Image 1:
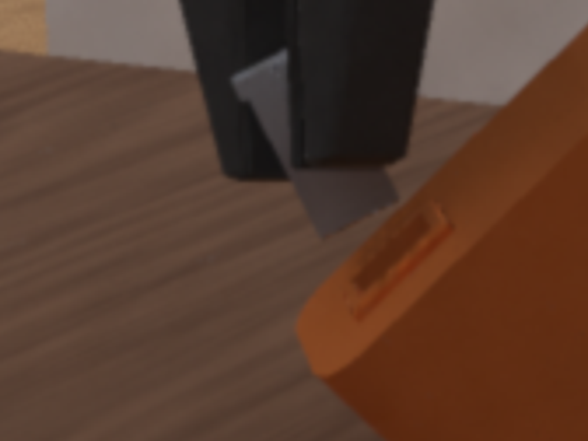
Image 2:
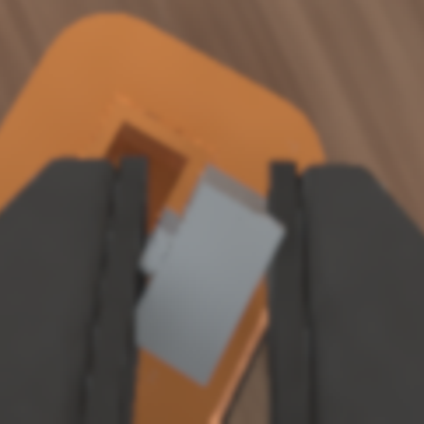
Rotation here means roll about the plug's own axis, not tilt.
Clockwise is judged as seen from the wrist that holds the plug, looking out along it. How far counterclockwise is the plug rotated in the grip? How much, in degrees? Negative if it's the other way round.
-28

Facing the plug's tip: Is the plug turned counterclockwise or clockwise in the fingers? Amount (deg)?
28° counterclockwise
